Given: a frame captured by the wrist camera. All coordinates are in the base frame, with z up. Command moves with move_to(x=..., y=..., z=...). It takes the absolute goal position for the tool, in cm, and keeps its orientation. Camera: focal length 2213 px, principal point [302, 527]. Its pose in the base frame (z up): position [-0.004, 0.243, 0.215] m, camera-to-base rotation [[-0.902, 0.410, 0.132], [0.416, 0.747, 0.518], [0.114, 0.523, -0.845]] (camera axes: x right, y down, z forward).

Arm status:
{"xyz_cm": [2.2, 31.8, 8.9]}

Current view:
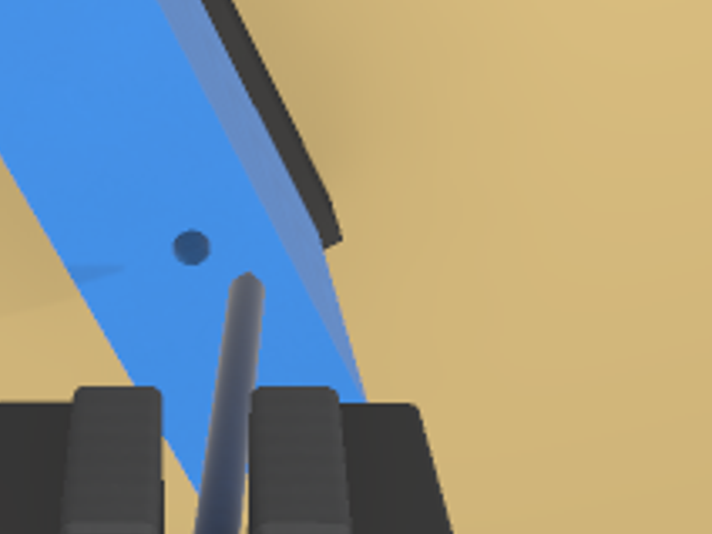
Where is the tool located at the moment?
[2.2, 31.8, 8.9]

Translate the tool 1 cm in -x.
move_to(x=1.2, y=31.8, z=8.9)
